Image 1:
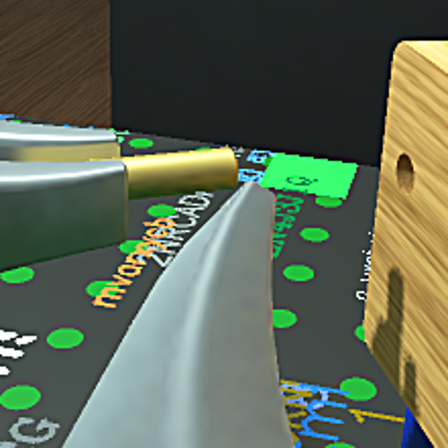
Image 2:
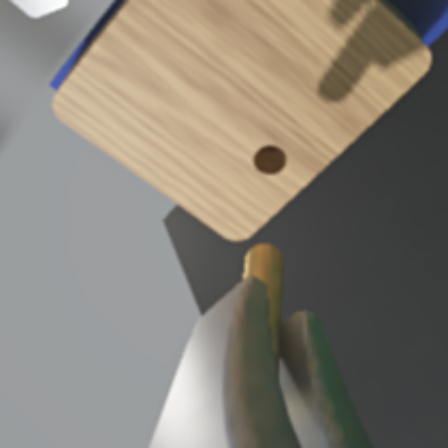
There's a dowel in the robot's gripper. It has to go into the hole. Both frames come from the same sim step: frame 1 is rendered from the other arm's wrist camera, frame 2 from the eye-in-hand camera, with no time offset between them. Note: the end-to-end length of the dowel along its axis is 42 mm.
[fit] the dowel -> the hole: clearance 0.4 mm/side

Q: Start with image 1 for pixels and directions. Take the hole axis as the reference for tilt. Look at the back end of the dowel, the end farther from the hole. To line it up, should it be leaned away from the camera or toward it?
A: Away
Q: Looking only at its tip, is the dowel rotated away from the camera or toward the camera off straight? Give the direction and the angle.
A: Away from the camera, 3°
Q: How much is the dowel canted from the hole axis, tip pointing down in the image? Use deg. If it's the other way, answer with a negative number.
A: -1
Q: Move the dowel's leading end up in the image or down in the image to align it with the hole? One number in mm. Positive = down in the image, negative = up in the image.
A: 4
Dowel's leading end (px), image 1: [232, 167]
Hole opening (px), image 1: [405, 174]
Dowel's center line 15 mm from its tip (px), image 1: [161, 175]
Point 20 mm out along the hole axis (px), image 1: [320, 181]
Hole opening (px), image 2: [270, 160]
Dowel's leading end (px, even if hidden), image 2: [265, 258]
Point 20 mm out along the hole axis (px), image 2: [271, 199]
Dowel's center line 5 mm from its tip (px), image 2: [264, 270]
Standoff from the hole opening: 39 mm
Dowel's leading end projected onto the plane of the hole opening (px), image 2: [263, 172]
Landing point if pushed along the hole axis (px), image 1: [404, 154]
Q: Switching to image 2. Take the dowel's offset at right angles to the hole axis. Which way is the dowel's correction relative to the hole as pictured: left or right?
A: Right
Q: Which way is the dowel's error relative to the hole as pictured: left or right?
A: Left
